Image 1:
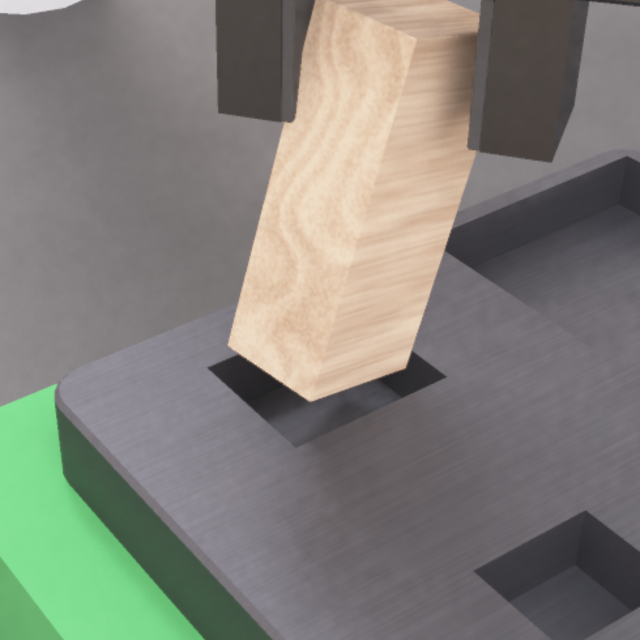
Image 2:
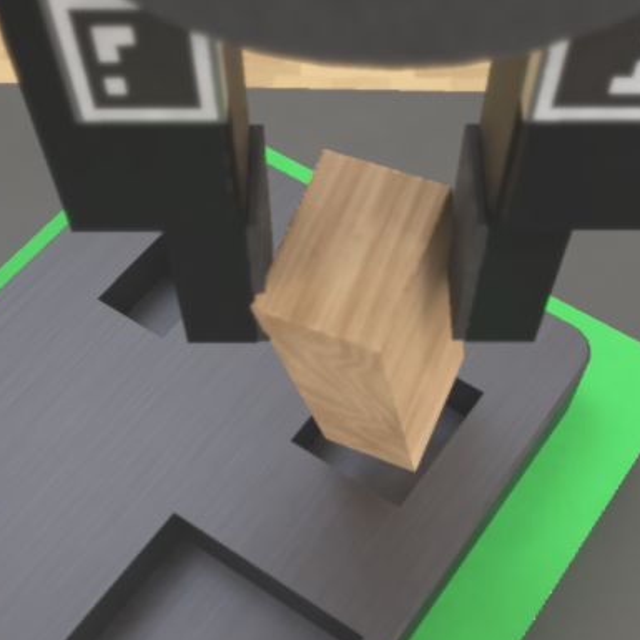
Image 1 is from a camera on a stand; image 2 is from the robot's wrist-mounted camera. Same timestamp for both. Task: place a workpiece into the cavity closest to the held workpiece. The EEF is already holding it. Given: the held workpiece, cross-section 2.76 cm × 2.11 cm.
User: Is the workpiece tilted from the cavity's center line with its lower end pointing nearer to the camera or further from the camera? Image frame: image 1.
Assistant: nearer
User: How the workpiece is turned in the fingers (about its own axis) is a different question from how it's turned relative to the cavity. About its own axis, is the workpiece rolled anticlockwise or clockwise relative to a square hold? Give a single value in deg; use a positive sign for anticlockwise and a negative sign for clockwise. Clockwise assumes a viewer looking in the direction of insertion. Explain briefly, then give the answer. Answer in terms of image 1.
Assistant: Across its lower end, its midline runs from (276, 332) to (359, 385)
Square in the fingers, that would run from (265, 338) to (370, 378)
So it's rolled about 24° clockwise
Final answer: -24
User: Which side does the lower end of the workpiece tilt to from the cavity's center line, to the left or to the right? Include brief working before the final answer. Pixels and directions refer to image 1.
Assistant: Lower end at (317, 358)
50 mm back along its center line: (390, 107)
If it were straight, that would be at (323, 119)
The difference has a component of 67.5 px to the right
At about 6.01 px/mm, that's 67.5 / 6.01 = 11.2 mm
Its upper end leans asin(11.2 / 50) = 13° that way, so its lower end points to the left
Final answer: left
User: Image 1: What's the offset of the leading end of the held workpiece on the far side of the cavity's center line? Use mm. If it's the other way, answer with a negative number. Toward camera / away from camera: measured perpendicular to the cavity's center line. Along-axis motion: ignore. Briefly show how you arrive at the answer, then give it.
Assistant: Image 1: lower end at (317, 358), cavity at (325, 372)
Image 2: lower end at (394, 398), cavity at (388, 416)
Let g be the gap along the axis, d the offset away from image 1's camera, and s the offset to the right in image 1
s ≈ -1.7 mm
In image 1 it looks 2.6 mm out along the axis: 0.79 g + 0.62 d = 2.6
In image 2 it looks 4.0 mm out along the axis: 0.53 g - 0.78 d - 0.35 s = 4.0
Solving: g = 4.4 mm, d = -1.4 mm
Final answer: -1.4
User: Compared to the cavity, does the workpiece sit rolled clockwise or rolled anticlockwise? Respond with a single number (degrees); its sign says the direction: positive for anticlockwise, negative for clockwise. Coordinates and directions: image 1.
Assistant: 10
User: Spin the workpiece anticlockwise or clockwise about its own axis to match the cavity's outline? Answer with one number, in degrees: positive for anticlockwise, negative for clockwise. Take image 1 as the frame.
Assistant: -10
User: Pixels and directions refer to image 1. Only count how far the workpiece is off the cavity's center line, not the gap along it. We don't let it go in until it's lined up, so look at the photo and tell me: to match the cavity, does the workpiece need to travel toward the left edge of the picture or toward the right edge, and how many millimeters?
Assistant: Toward the right edge, 1.7 mm
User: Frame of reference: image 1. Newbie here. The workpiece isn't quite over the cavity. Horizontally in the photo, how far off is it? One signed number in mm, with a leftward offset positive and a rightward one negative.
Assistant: +1.7 mm
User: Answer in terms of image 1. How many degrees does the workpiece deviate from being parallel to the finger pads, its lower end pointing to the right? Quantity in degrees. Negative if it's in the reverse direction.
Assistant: -10
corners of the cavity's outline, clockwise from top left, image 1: (206, 367), (351, 305), (447, 377), (295, 447)
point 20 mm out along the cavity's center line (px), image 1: (328, 285)
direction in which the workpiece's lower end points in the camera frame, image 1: [-0.19, 0.86, 0.48]
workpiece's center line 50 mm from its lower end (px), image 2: (365, 297)
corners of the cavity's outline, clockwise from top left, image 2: (378, 333), (484, 392), (399, 507), (290, 440)
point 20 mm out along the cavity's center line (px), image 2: (394, 364)
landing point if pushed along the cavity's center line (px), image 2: (393, 409)
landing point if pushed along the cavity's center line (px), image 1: (316, 376)
